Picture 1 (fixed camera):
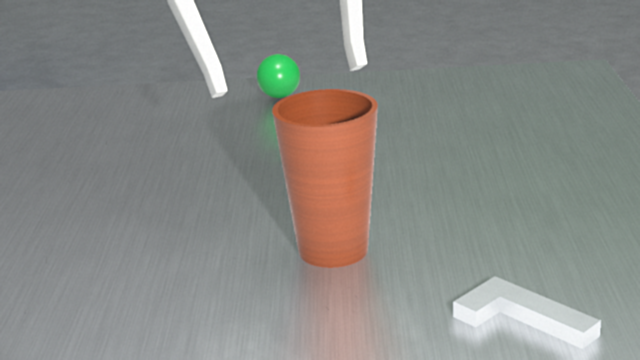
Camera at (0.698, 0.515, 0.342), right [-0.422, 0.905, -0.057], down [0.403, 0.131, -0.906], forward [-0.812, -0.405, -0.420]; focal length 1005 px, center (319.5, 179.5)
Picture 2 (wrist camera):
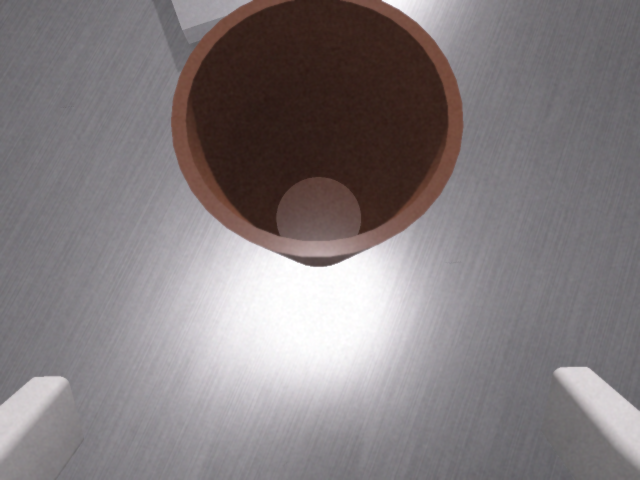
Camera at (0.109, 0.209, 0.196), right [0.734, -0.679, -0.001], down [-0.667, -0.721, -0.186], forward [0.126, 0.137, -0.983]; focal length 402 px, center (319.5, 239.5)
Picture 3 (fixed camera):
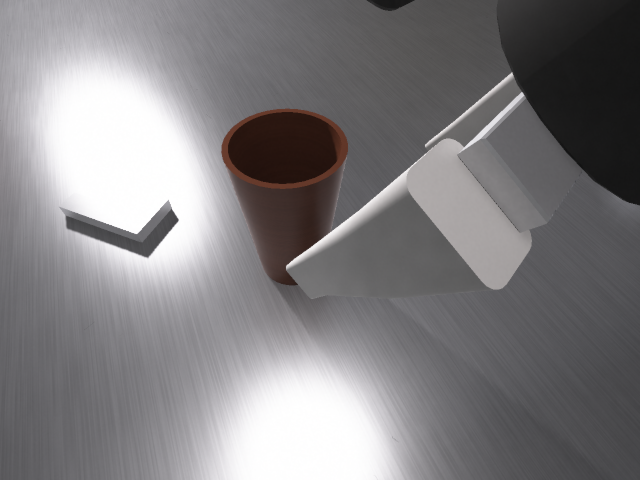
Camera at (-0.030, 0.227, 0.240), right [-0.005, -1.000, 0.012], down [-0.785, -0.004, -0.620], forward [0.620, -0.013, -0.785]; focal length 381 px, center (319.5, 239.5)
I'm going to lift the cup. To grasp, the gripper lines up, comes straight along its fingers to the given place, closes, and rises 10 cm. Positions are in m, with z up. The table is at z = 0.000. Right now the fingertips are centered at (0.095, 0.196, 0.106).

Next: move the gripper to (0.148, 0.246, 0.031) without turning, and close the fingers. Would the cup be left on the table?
No.

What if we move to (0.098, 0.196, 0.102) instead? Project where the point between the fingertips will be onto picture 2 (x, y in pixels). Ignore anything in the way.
(323, 392)

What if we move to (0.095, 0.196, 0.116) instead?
(311, 419)
